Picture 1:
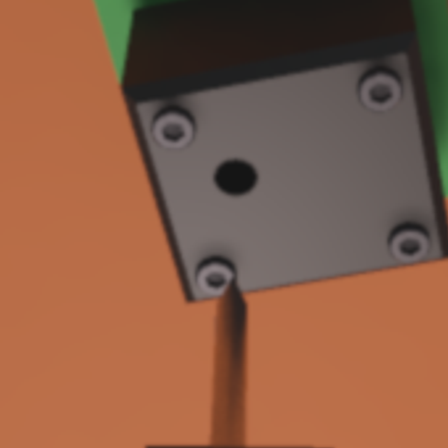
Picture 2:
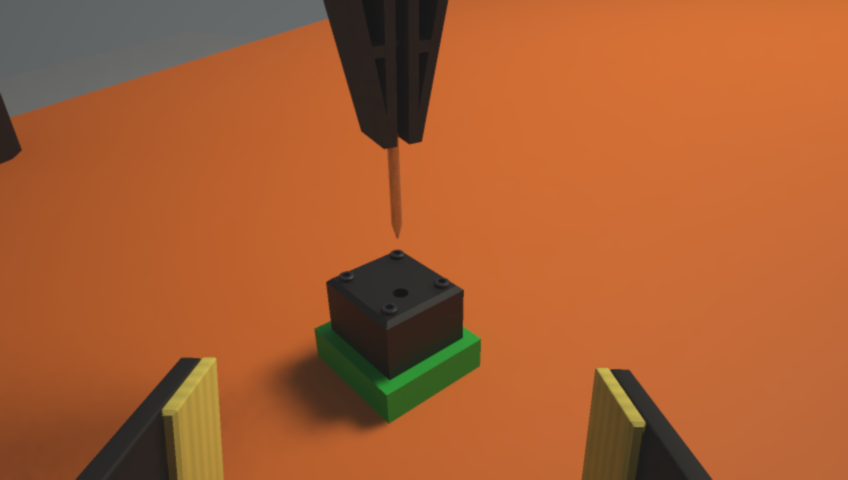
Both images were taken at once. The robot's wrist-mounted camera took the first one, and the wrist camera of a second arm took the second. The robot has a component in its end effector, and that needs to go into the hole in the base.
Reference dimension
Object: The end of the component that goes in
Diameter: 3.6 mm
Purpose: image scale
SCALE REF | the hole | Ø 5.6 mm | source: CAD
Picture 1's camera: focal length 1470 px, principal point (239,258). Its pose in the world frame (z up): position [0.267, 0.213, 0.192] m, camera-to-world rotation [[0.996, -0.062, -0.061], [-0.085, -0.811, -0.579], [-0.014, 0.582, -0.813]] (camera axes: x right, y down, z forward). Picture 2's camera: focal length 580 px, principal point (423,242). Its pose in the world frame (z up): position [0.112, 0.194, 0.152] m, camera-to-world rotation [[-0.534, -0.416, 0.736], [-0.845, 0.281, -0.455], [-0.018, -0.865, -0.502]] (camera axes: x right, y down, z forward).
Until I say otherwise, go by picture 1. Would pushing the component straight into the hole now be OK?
Yes. It's lined up and straight, so push it straight in.
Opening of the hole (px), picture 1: (235,177)
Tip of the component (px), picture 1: (232,278)
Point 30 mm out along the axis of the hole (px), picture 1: (231,325)
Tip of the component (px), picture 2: (397,238)
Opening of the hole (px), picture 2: (400,292)
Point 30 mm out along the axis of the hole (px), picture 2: (396,215)
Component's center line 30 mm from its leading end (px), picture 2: (393,151)
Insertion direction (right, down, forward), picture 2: [0.02, 0.86, 0.50]
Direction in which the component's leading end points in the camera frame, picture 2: [0.02, 0.86, 0.50]
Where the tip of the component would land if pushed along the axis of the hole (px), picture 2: (400,293)
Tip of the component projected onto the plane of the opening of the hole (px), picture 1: (235,176)
